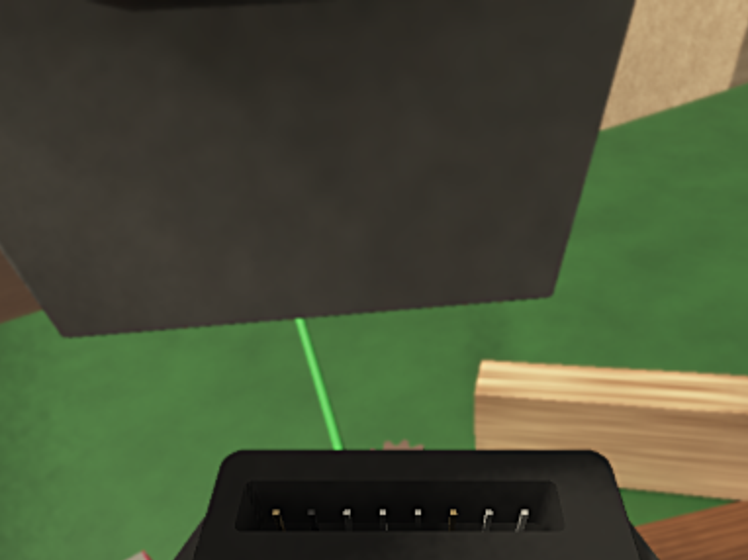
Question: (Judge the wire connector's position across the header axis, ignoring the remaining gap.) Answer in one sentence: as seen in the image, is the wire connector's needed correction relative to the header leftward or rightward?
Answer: Its needed correction is rightward.
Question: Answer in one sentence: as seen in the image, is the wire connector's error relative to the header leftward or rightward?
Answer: Its error is leftward.
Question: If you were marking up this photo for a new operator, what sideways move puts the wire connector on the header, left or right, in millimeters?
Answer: Right, 6 mm
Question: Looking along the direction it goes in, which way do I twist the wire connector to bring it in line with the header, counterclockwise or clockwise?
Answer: Twist it 7° clockwise.
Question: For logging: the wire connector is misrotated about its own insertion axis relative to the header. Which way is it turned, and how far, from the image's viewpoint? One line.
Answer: counterclockwise 7 degrees
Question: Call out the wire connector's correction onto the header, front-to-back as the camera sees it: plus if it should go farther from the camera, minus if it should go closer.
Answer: -1 mm
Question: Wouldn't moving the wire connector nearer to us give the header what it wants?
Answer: Yes
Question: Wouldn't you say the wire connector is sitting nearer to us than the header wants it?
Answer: No
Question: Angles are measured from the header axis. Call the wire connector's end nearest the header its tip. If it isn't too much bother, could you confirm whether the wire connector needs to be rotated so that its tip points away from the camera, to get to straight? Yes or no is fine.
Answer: No
